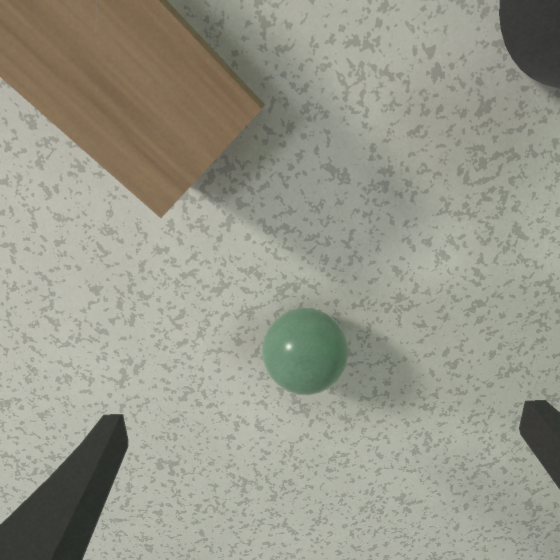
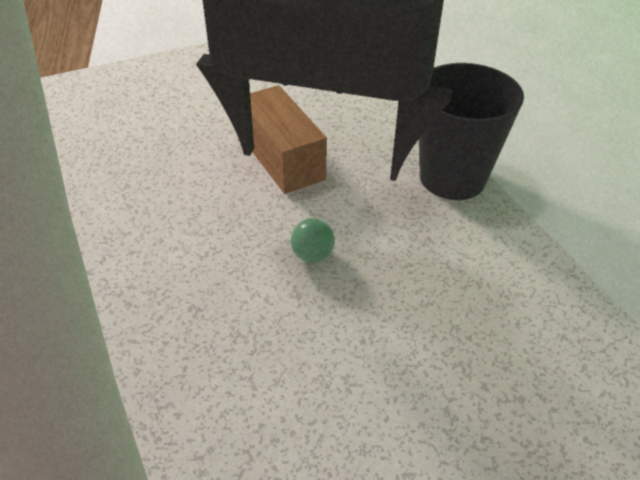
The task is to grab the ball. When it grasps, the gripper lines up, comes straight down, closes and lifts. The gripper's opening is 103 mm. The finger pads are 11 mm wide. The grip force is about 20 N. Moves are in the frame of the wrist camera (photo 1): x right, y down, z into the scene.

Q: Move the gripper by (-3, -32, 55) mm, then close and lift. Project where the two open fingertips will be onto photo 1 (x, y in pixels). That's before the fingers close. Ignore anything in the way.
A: (166, 296) and (436, 287)

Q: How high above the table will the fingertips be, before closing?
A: 16 mm

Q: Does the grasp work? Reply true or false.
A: false
